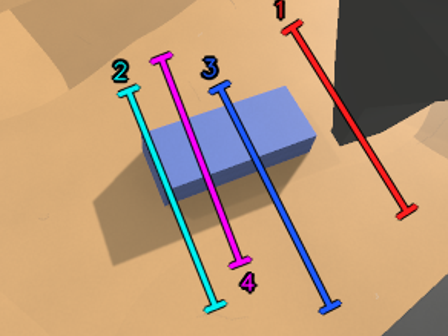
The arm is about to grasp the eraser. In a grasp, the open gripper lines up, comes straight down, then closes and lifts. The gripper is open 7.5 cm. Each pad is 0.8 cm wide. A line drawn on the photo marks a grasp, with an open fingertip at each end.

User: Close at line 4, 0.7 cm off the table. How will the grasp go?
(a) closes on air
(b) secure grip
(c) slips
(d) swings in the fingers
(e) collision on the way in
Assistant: b
